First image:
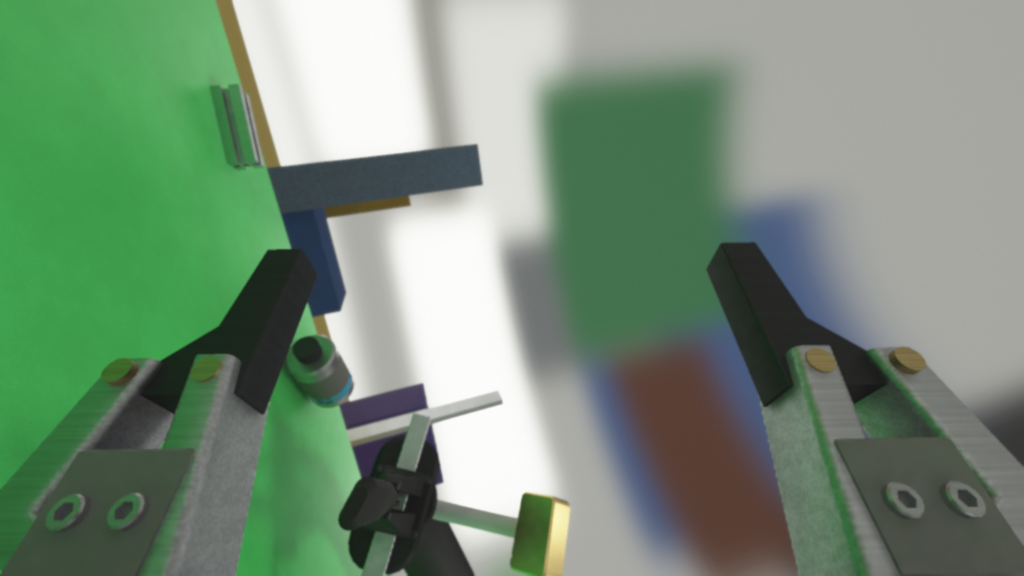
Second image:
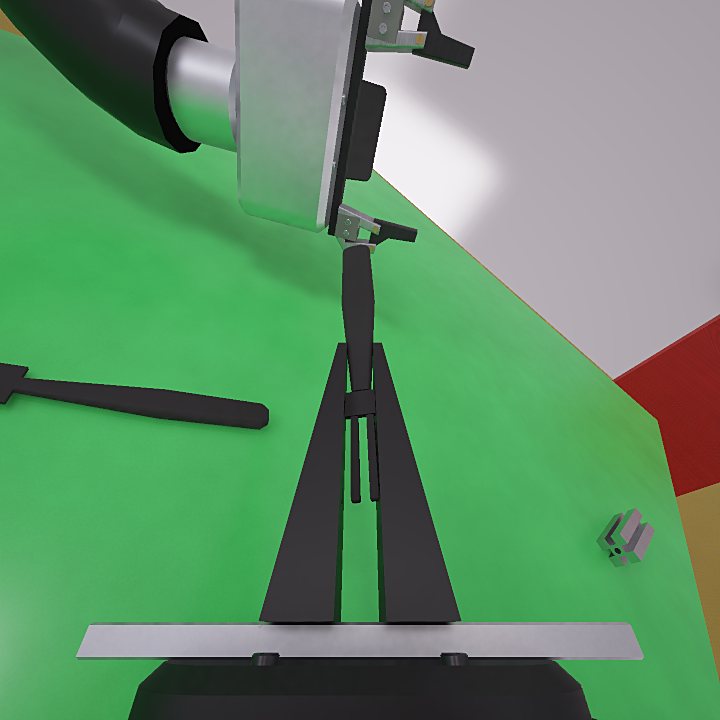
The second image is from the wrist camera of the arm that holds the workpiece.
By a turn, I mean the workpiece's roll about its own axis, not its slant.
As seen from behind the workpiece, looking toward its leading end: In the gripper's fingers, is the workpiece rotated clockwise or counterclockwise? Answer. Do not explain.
counterclockwise

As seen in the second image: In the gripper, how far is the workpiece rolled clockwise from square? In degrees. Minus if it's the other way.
-10

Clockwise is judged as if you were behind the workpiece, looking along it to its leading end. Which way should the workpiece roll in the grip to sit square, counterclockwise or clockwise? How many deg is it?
10 degrees clockwise

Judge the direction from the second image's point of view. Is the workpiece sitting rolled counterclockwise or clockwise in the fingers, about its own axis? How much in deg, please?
10 degrees counterclockwise
